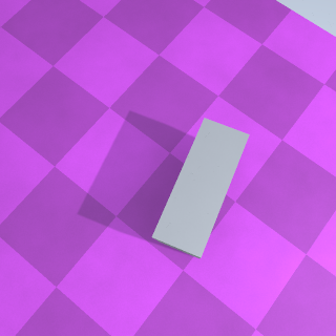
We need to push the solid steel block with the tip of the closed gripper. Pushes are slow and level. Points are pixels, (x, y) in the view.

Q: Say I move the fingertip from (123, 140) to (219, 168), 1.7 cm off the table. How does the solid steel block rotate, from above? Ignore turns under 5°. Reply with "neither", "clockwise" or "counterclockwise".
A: clockwise
